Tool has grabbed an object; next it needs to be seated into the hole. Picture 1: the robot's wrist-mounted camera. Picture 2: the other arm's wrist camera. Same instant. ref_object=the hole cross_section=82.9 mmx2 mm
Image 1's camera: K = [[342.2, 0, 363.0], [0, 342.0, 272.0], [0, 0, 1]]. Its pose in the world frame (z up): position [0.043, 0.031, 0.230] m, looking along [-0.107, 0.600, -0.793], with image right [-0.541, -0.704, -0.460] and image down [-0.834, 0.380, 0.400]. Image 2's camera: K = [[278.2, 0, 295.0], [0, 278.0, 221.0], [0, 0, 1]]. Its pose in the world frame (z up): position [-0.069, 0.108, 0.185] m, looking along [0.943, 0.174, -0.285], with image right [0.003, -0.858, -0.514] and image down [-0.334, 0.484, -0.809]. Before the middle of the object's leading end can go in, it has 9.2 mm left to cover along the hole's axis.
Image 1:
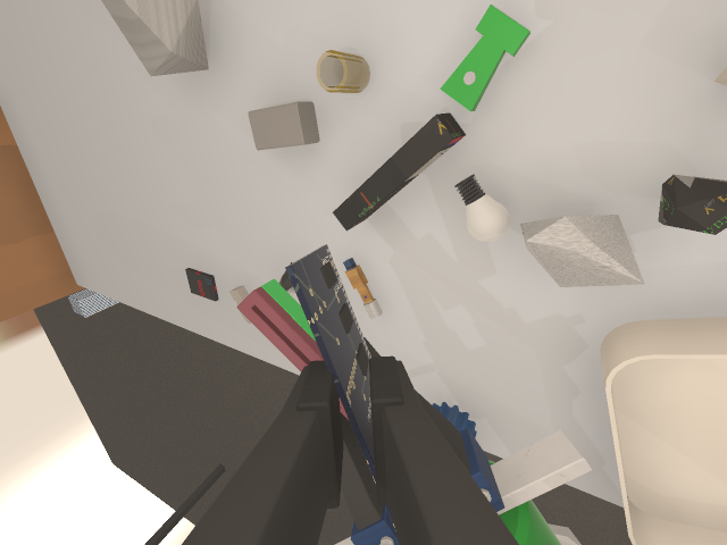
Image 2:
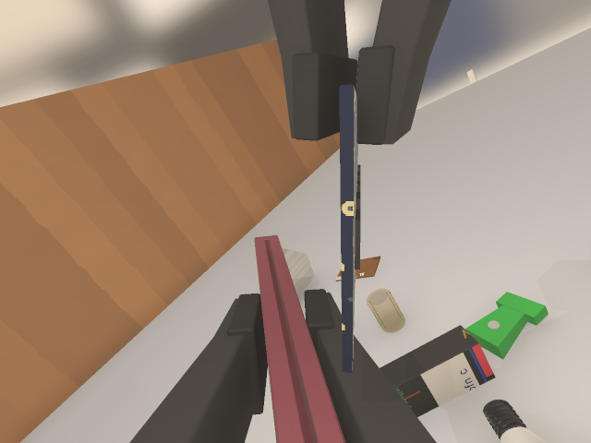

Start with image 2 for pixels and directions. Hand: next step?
Roll the object 22.7° counterclockwise, as seen from its tail end. Shift the object 0.0221 m left and 0.0060 m toward the camera. Then guide it straight in.
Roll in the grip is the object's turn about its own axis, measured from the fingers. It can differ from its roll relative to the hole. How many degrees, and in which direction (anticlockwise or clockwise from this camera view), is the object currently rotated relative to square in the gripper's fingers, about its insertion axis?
17.1°, anticlockwise
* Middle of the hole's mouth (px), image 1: (328, 382)
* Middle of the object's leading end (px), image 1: (368, 354)
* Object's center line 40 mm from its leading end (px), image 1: (356, 425)
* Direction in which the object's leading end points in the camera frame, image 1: [0.08, -0.19, 0.98]
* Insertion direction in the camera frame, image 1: [0.07, -0.17, 0.98]
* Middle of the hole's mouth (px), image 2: (278, 293)
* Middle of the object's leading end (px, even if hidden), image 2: (353, 254)
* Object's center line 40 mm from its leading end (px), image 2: (354, 108)
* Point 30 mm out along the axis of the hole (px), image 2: (270, 192)
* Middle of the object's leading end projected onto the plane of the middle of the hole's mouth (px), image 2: (352, 281)
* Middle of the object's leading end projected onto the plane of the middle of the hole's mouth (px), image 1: (369, 344)
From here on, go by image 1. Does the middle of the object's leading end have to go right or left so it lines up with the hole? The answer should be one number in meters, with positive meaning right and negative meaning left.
-0.0117
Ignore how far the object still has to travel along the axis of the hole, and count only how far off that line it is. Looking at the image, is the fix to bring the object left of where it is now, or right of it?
The fix is to bring it left.
